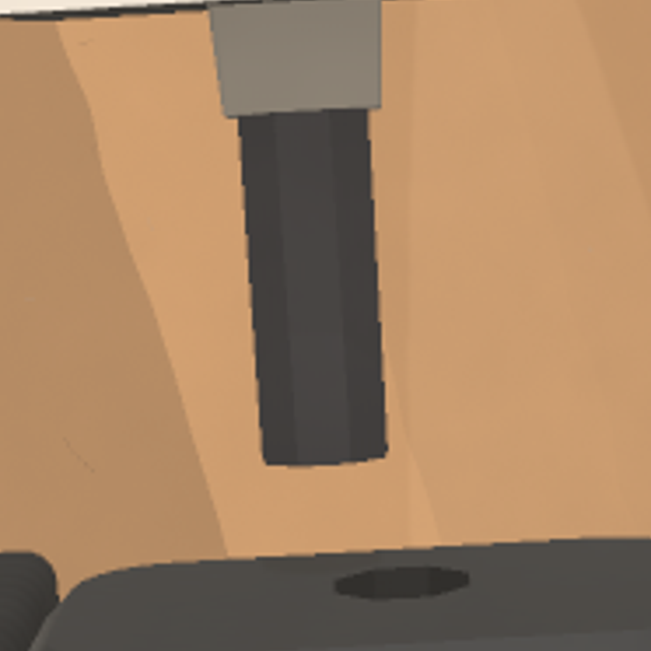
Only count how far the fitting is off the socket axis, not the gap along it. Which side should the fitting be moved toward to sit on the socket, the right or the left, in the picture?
right
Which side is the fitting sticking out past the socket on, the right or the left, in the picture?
left
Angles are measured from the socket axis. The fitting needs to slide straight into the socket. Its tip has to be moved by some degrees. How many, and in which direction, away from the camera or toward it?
4 degrees, away from the camera.
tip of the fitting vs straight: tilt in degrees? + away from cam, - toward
-4°
